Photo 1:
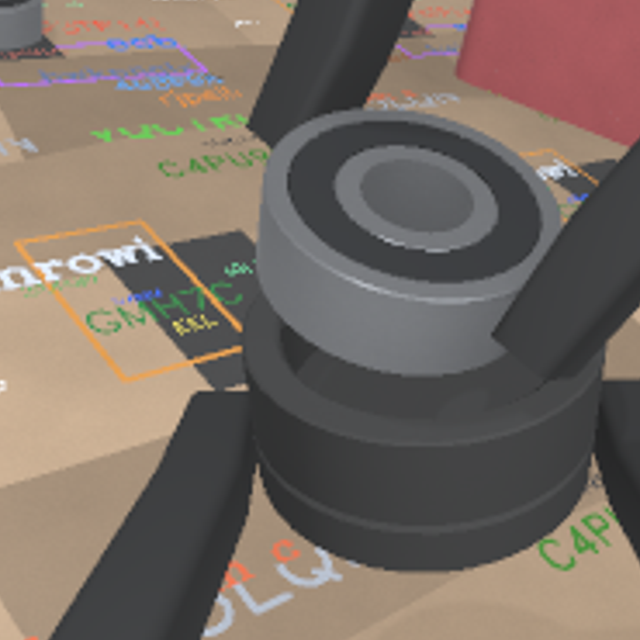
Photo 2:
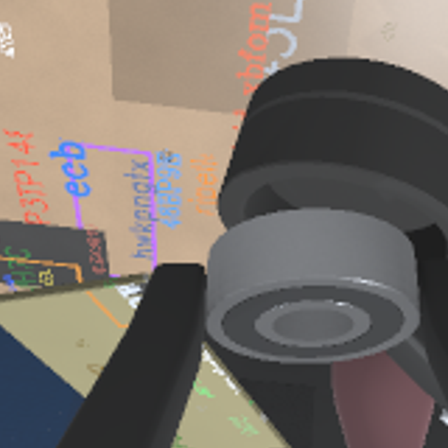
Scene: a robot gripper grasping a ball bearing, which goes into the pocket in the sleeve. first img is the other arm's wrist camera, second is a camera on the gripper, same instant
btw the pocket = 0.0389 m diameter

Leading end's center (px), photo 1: [399, 269]
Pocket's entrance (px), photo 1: [425, 321]
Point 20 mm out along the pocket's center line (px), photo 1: [424, 188]
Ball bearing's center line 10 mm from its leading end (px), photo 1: [413, 211]
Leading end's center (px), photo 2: [311, 262]
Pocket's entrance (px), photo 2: [343, 238]
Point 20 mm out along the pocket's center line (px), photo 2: [320, 336]
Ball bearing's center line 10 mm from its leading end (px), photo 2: [312, 311]
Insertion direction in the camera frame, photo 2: [0.21, -0.86, 0.47]
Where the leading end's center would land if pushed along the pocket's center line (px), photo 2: [318, 233]
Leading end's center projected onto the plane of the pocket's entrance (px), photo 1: [400, 308]
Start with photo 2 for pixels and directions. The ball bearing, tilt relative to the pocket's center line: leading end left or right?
Left
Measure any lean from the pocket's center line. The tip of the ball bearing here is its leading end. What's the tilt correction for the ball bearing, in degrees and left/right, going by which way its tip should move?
14° right
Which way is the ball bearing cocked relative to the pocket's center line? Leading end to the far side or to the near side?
Far side
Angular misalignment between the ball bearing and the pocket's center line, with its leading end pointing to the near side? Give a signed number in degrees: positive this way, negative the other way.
-3
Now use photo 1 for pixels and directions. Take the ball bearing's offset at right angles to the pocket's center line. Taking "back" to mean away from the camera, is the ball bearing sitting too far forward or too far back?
too far back
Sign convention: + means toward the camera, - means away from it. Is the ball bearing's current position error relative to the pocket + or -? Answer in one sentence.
The error is -.
